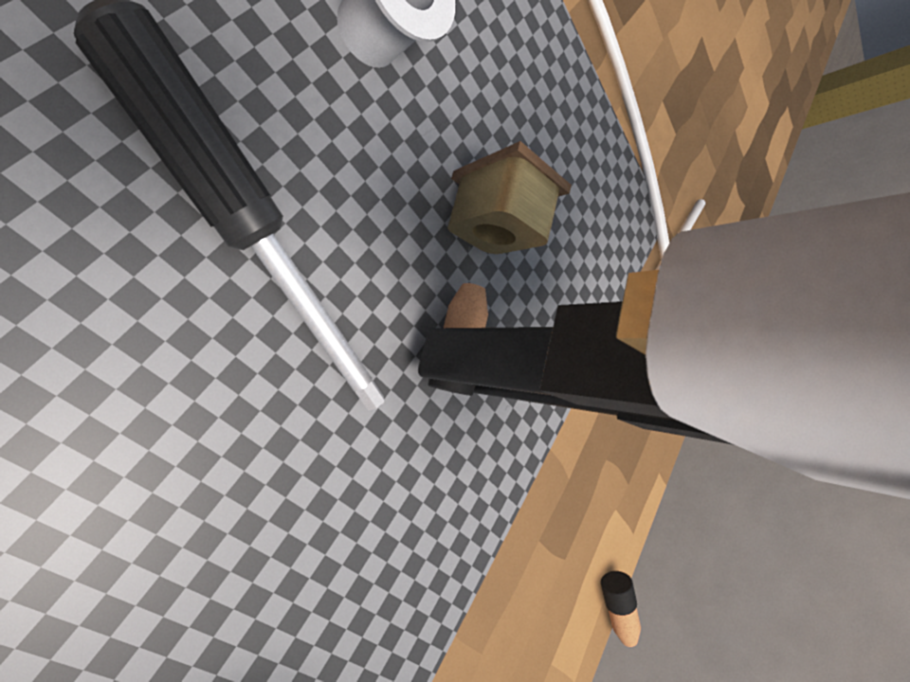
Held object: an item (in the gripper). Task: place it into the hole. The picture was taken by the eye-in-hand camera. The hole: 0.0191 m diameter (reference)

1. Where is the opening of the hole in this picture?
(493, 235)
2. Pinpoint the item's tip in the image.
(473, 287)
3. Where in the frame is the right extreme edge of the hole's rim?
(515, 240)
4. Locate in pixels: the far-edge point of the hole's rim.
(491, 243)
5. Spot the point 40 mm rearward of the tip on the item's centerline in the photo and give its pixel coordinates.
(452, 379)
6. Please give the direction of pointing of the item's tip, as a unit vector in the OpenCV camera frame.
[0.22, -0.96, 0.15]
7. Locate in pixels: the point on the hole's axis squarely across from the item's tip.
(480, 288)
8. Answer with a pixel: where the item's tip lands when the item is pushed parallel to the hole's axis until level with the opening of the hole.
(486, 234)
